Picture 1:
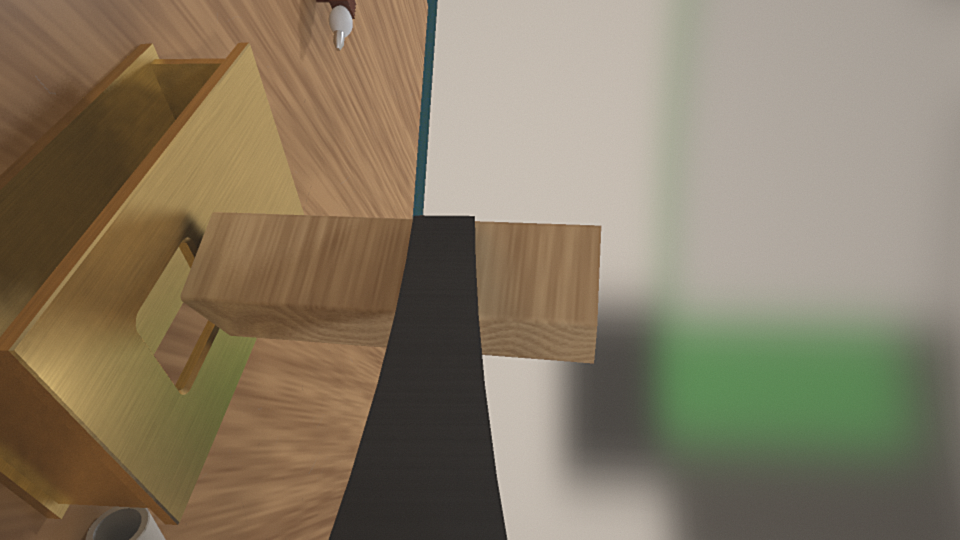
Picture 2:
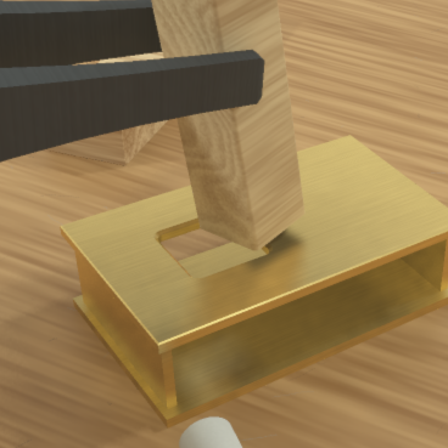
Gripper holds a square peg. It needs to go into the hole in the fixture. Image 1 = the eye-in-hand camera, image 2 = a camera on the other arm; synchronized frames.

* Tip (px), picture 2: [252, 220]
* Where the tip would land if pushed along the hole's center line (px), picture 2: [253, 229]
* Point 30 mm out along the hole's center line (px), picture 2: [207, 153]
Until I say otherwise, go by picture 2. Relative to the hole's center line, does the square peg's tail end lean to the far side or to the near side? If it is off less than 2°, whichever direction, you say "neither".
neither
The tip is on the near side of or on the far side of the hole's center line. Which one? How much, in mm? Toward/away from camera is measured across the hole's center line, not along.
Far side, 5.9 mm
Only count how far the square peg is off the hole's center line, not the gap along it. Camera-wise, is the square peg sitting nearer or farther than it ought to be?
farther
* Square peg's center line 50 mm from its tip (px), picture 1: [422, 287]
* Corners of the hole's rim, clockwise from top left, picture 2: [154, 234], [229, 209], [272, 250], [195, 278]
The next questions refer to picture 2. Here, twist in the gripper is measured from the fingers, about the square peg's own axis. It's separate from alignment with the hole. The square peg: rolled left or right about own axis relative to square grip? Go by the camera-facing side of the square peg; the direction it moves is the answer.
Right
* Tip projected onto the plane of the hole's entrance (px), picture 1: [210, 275]
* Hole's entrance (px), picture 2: [213, 242]
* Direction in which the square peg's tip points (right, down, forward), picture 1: [-0.98, -0.05, 0.18]
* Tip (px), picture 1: [223, 275]
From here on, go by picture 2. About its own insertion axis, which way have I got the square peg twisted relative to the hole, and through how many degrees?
Counterclockwise, through 18 degrees.
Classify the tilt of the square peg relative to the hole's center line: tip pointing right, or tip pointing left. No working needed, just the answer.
Right
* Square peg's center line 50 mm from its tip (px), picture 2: [226, 66]
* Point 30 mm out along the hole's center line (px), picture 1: [316, 319]
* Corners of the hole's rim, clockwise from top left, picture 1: [188, 237], [225, 310], [185, 394], [135, 322]
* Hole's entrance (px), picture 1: [186, 315]
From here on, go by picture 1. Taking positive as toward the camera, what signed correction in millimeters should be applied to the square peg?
+9.2 mm
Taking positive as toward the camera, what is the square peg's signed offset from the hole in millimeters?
-9.2 mm
